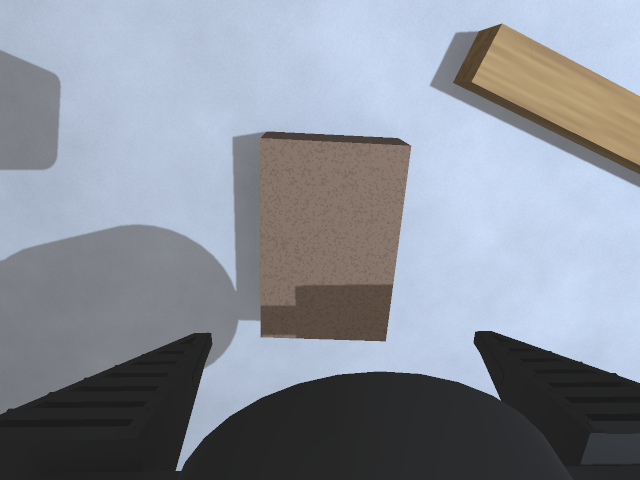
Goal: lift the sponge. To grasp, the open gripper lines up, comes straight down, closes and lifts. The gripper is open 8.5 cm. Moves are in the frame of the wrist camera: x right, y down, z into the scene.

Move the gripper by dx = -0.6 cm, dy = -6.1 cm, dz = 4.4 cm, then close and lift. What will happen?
It's held firmly, and lifts cleanly.
